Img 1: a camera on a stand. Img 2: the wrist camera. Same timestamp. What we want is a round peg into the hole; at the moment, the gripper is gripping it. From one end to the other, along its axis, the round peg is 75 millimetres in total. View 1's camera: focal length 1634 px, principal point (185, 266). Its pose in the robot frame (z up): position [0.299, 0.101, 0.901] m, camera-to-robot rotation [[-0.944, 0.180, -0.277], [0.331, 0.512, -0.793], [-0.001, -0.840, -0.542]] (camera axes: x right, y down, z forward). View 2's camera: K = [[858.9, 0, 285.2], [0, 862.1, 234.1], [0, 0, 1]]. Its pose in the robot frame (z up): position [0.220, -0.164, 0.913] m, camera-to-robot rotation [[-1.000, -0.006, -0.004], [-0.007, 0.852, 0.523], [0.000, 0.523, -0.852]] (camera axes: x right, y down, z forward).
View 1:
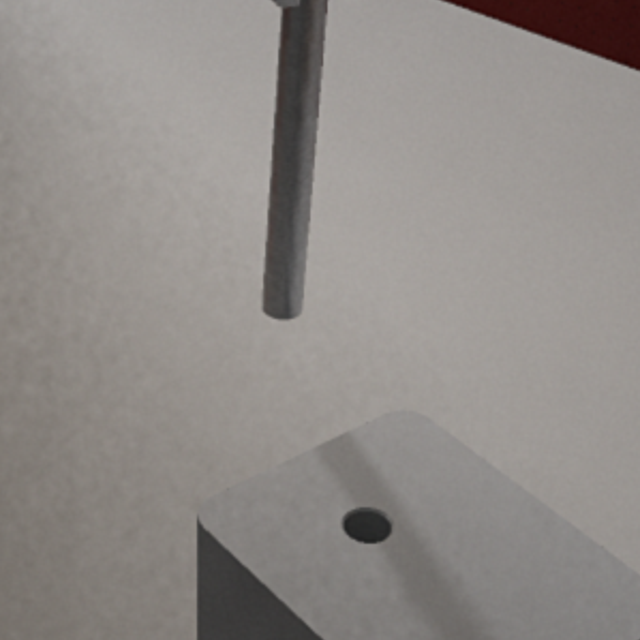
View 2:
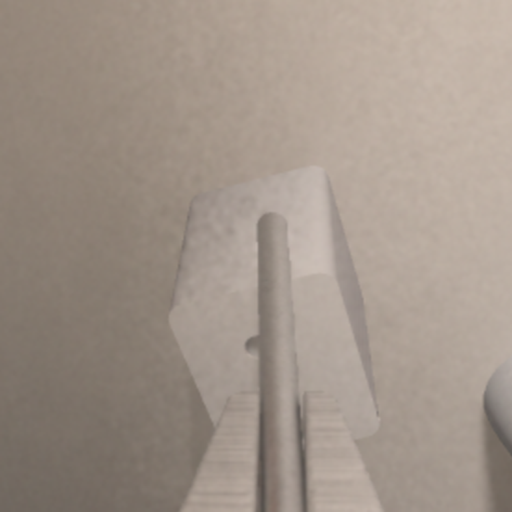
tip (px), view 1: (281, 308)
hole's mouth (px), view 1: (367, 525)
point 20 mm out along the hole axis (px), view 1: (377, 401)
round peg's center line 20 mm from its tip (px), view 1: (291, 187)
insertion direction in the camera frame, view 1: [0.00, 0.84, 0.54]
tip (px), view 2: (272, 225)
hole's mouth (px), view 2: (259, 347)
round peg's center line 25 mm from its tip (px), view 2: (275, 300)
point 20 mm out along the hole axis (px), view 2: (256, 408)
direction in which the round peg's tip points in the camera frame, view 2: [-0.03, -0.52, 0.85]
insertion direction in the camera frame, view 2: [0.00, -0.52, 0.85]
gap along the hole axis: 8.8 mm
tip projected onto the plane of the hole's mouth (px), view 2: (272, 203)
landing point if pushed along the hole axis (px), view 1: (280, 357)
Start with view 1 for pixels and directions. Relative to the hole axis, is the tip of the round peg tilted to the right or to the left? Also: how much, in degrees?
2° left
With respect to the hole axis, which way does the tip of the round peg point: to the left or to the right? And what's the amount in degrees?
2° left
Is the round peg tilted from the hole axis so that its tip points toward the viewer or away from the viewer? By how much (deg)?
1° toward
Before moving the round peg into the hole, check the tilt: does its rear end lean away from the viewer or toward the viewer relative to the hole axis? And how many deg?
1° away
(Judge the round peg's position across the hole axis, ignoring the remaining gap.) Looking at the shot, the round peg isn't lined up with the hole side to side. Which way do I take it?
Right
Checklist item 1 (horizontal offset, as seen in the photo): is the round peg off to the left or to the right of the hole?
Left
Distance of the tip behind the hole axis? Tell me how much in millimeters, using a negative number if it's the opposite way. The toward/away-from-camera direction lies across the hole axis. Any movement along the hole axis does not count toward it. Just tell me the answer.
+35.3
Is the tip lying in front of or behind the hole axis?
behind
